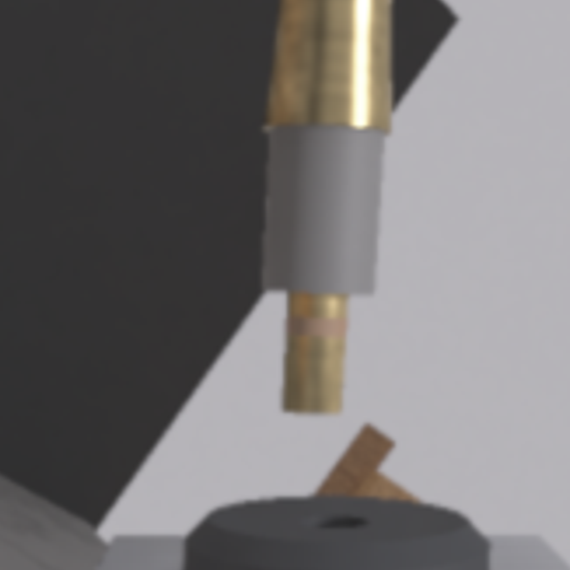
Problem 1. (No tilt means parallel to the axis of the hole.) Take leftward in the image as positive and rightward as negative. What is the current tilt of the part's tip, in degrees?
2.4°

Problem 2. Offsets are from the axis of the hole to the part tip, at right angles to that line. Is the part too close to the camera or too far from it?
Too far

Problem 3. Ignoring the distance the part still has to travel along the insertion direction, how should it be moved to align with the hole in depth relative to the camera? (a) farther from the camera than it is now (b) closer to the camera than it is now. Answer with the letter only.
b

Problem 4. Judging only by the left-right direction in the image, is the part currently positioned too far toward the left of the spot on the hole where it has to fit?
Yes

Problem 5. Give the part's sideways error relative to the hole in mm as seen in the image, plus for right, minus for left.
-1.6 mm

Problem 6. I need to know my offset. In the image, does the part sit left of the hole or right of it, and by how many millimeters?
Left of it, 1.6 mm
